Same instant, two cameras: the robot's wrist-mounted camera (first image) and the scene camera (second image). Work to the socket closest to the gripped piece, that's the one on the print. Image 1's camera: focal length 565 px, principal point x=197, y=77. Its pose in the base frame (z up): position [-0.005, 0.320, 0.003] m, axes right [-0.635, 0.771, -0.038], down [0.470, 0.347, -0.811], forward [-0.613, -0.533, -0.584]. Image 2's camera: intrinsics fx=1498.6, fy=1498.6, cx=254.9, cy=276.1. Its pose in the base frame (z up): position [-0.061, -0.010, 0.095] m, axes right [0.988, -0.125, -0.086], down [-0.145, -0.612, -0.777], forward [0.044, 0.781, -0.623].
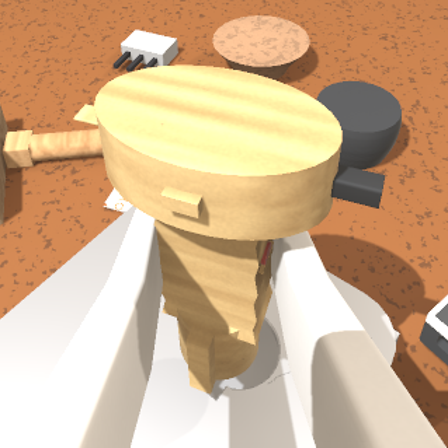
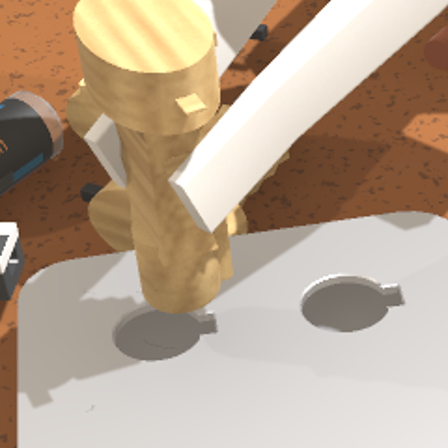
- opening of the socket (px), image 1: x=237, y=345
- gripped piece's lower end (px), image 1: x=219, y=342
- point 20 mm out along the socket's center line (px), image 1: x=237, y=301
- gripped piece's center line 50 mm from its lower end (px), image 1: x=215, y=202
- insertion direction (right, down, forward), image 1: [0.04, 0.81, 0.58]
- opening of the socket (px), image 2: x=158, y=329
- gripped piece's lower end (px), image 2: x=181, y=289
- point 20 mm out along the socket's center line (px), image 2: x=147, y=266
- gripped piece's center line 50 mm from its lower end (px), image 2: x=155, y=113
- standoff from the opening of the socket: 11.7 mm
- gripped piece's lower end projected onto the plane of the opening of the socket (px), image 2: x=187, y=325
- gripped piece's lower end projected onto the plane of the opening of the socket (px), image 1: x=219, y=366
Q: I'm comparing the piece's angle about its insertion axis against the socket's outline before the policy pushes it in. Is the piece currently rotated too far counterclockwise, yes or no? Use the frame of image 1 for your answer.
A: Yes.
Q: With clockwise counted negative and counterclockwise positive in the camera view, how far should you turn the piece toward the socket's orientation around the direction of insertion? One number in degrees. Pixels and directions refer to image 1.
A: -18°
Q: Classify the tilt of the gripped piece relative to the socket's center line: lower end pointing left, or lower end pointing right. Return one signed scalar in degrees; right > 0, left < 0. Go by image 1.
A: 0
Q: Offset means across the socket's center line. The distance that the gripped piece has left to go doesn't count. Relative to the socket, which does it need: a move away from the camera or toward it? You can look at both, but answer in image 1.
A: away
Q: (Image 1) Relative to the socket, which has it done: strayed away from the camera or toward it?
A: toward
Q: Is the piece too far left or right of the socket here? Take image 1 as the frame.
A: left
